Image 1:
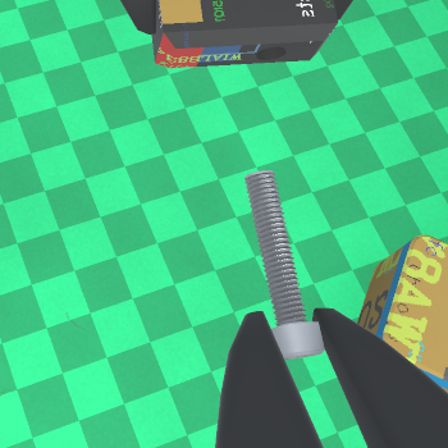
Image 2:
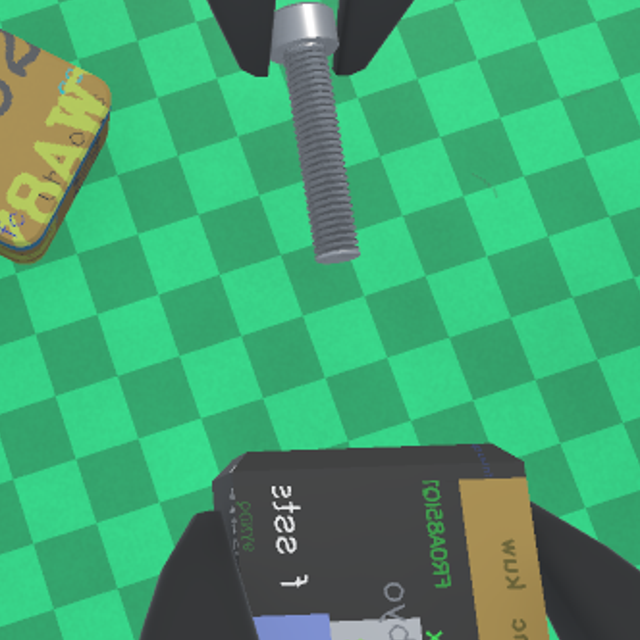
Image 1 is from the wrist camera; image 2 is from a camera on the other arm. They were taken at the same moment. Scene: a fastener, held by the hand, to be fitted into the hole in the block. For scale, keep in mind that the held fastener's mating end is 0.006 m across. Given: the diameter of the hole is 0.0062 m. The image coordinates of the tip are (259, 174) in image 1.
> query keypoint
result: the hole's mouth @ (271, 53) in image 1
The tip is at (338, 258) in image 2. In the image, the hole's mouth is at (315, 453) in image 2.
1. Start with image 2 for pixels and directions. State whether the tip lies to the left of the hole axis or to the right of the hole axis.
right
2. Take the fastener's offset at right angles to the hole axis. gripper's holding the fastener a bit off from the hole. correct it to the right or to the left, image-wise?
to the left
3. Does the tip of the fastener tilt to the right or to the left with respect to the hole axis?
right
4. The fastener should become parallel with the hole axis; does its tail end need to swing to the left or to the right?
right
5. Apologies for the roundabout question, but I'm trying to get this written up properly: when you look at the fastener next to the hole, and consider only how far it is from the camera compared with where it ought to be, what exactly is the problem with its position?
It's too far from the camera
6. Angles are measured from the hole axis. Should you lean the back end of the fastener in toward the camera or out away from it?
away
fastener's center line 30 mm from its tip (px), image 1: (293, 331)
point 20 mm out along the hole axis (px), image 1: (286, 147)
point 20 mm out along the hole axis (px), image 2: (299, 294)
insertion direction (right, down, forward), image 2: [0.04, 0.96, -0.27]
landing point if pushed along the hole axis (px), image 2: (359, 452)
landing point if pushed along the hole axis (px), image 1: (241, 57)
